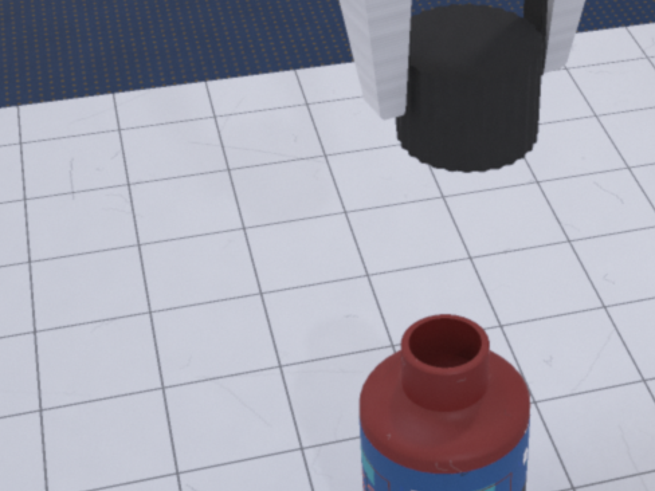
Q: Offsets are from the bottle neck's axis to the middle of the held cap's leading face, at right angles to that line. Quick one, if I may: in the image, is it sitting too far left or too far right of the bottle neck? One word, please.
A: right
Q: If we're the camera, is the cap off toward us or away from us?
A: toward us
